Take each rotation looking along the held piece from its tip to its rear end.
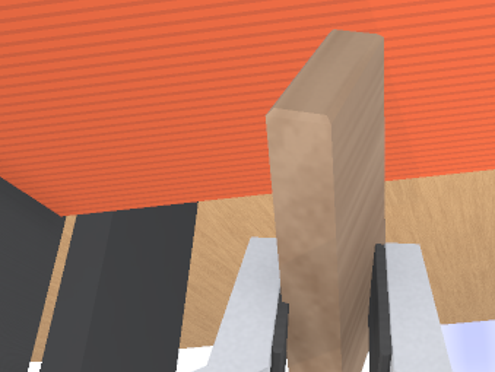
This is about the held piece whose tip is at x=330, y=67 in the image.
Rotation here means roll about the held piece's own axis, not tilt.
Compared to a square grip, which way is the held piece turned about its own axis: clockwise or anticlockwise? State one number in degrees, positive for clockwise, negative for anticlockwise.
17
